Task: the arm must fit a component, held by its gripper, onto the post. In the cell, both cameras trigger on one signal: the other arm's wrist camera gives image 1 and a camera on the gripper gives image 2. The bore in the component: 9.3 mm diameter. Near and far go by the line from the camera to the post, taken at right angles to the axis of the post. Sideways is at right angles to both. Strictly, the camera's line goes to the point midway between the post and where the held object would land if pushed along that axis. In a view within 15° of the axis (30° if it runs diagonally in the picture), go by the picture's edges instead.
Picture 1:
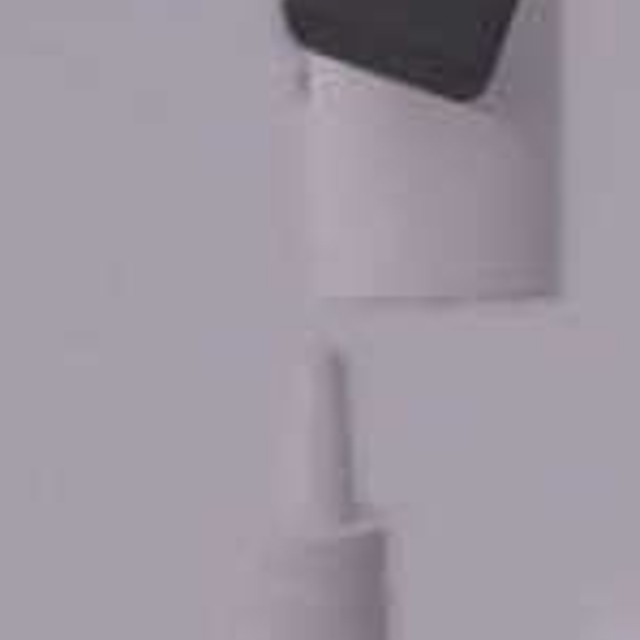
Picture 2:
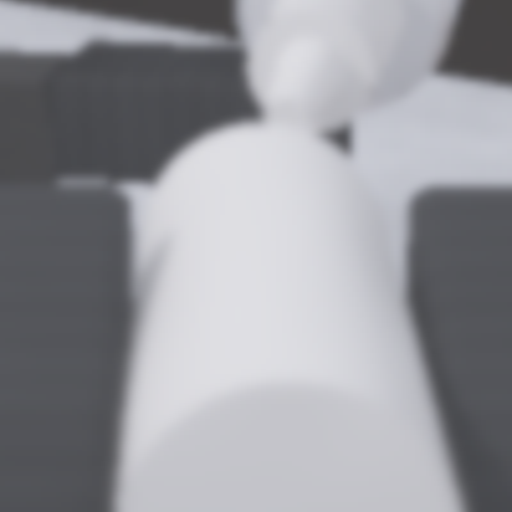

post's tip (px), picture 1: x=322, y=348
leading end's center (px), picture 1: x=436, y=303
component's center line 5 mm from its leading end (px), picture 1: x=435, y=207
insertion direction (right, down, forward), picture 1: [0.00, 0.95, 0.30]
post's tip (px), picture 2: x=286, y=119
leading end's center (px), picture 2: x=263, y=241
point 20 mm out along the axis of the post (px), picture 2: x=220, y=253
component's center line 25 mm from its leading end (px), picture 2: x=280, y=443
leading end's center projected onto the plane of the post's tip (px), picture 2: x=271, y=223
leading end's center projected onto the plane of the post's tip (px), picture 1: x=434, y=353
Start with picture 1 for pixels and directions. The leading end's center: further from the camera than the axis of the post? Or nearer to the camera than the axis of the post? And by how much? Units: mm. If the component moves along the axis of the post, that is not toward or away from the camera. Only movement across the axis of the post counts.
nearer, 0.8 mm
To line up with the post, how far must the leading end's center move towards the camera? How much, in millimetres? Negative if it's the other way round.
-0.8
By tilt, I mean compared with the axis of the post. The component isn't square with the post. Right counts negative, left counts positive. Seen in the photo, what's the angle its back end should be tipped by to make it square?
-2°
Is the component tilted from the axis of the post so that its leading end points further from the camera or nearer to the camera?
nearer
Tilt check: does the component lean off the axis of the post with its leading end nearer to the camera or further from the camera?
nearer
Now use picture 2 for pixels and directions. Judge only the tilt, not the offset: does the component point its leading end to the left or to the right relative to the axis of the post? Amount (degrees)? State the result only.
left, 9°
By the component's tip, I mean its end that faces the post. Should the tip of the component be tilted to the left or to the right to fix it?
The tip should be tilted to the right.
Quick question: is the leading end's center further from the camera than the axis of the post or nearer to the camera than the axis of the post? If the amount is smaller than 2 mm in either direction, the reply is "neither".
further
